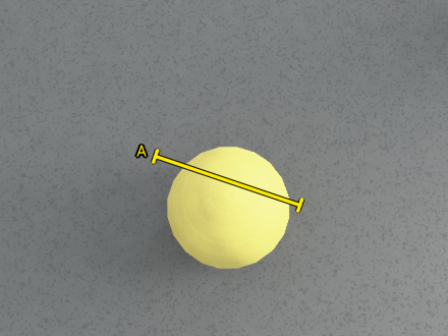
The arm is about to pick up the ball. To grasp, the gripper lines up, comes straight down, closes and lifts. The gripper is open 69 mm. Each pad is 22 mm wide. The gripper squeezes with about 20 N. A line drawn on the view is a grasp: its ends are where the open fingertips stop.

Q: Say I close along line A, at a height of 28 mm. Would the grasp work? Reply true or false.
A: true
